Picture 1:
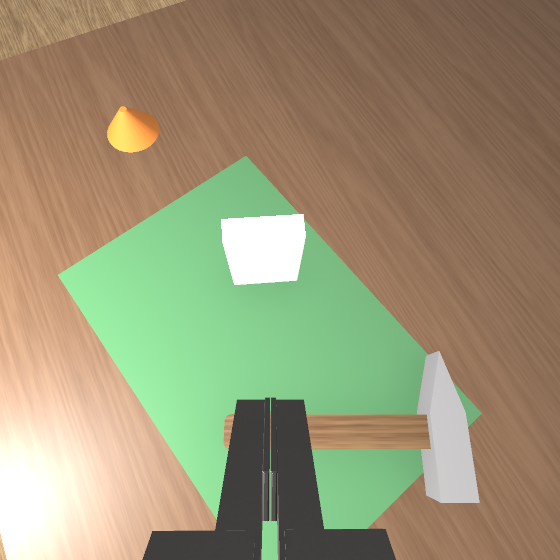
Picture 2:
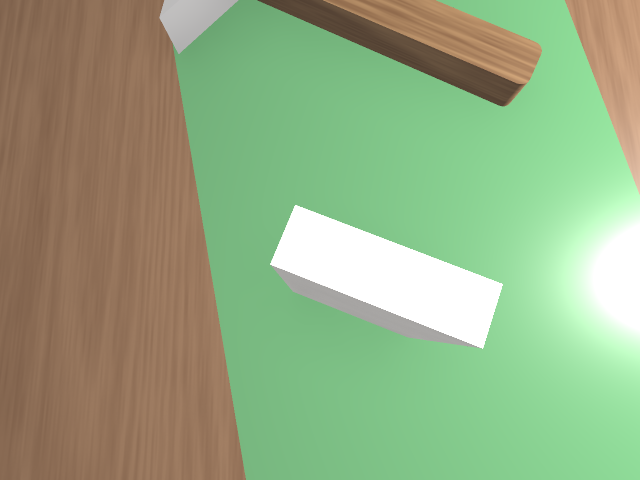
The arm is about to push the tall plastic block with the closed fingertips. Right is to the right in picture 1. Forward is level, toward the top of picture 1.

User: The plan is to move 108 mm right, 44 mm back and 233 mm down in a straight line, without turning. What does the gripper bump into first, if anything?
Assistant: Nothing
